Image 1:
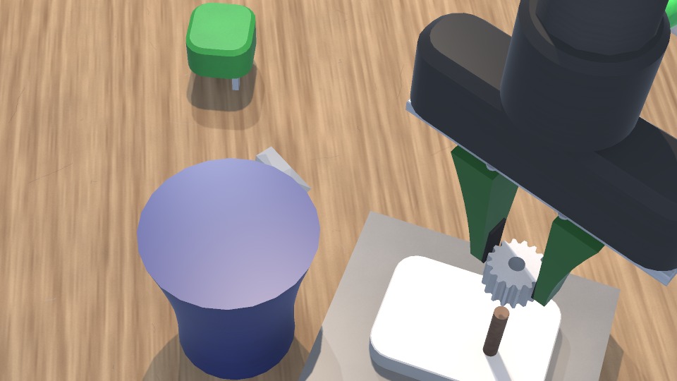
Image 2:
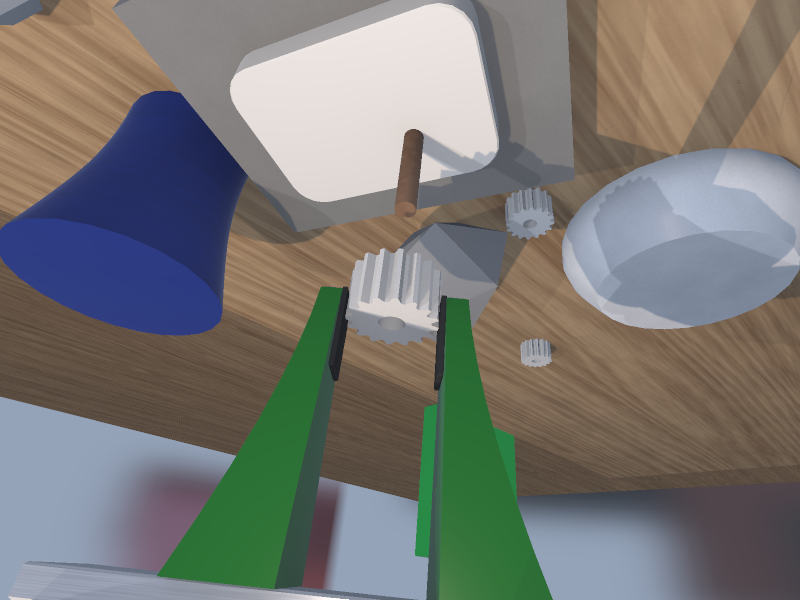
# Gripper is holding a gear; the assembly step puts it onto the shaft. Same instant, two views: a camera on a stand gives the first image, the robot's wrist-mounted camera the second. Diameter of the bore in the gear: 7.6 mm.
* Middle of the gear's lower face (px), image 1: [510, 282]
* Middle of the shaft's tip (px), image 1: [501, 312]
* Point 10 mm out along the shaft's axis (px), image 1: [505, 302]
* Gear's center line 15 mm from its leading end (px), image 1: [516, 265]
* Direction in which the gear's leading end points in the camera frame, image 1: [-0.04, 0.59, 0.81]
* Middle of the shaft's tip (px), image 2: [405, 209]
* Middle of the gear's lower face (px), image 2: [397, 276]
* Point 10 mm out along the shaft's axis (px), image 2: [402, 233]
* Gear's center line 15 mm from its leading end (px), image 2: [392, 320]
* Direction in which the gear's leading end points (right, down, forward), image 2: [0.09, -0.84, 0.53]
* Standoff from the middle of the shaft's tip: 27.0 mm
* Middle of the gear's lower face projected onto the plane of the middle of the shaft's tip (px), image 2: [405, 210]
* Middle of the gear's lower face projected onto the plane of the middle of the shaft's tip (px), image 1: [501, 312]
